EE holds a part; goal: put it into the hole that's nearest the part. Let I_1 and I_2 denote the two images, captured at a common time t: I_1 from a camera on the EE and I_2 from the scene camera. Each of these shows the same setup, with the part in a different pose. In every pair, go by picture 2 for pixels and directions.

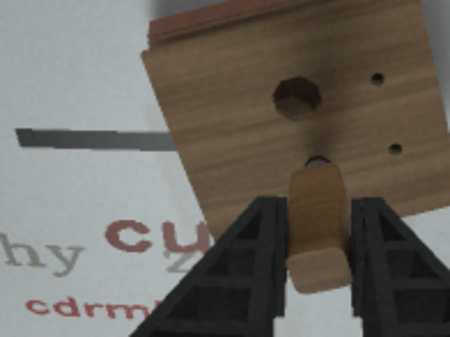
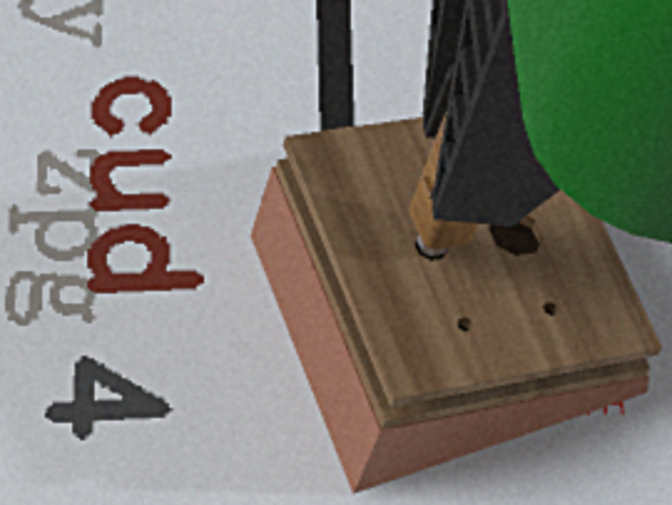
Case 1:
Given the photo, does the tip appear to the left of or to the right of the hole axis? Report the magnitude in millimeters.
0.0 mm

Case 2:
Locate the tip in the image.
(431, 246)

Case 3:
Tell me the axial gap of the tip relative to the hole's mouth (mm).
0.2

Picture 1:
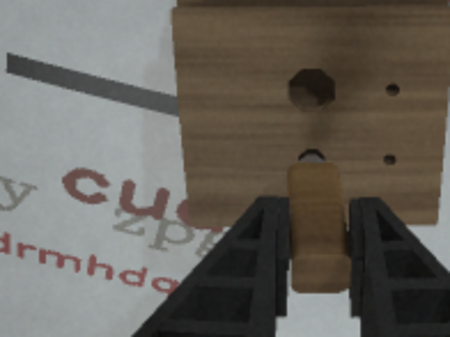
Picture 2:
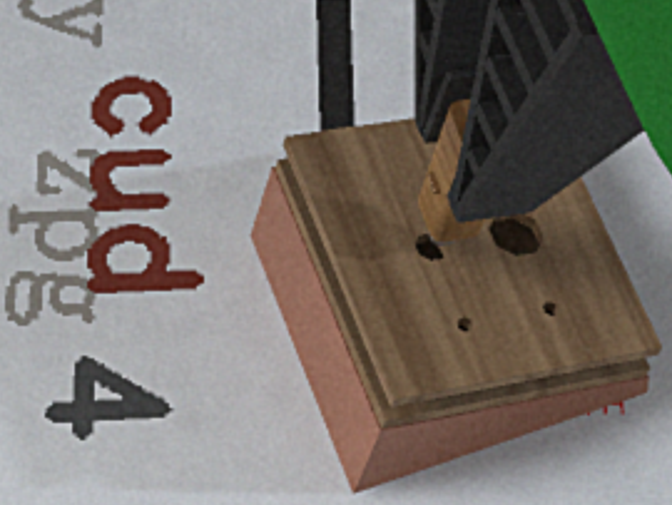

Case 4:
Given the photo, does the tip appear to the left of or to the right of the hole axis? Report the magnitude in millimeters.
0.8 mm right

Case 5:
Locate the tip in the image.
(441, 235)

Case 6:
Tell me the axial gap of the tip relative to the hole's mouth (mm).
2.4

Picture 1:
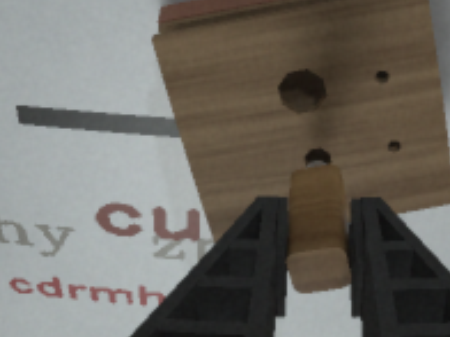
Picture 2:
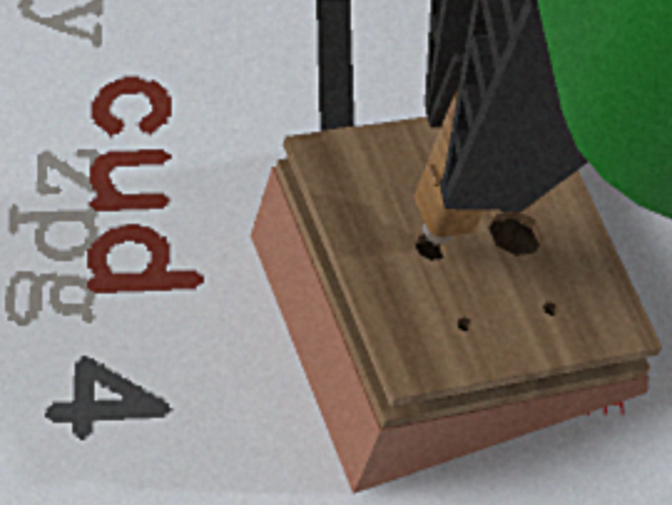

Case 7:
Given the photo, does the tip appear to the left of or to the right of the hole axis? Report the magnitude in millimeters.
0.0 mm

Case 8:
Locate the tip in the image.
(436, 234)

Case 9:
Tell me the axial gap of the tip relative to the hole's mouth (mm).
3.2

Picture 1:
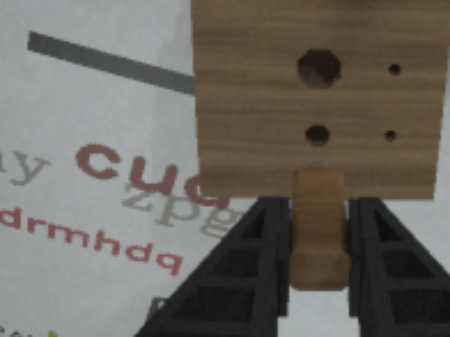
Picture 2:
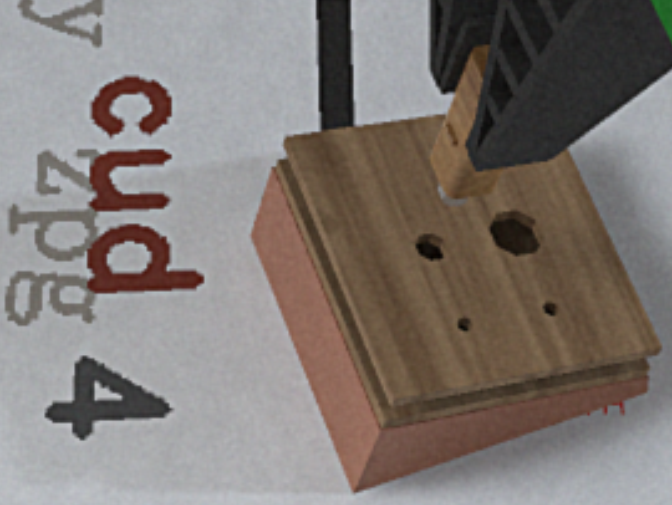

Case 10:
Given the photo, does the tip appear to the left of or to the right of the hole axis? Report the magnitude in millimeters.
0.0 mm

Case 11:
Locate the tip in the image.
(452, 196)

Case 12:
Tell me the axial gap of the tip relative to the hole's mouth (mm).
12.6
